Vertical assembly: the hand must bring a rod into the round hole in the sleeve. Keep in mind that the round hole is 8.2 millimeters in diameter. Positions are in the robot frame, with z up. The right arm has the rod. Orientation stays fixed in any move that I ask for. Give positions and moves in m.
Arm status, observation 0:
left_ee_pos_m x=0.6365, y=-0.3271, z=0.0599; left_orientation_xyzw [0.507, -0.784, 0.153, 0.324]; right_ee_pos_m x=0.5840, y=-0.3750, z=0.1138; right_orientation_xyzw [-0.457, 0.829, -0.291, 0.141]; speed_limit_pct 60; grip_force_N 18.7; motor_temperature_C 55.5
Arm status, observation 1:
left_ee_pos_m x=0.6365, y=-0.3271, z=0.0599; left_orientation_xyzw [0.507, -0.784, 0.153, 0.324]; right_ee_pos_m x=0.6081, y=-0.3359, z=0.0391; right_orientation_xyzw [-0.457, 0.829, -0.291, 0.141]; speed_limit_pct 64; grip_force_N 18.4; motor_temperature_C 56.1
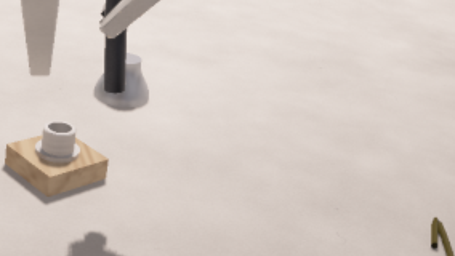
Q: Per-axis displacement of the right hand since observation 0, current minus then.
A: x=0.0241, y=0.0391, z=-0.0747
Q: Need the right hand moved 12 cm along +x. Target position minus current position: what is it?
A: x=0.1200, y=0.0000, z=0.0000
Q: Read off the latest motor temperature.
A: 56.1 C
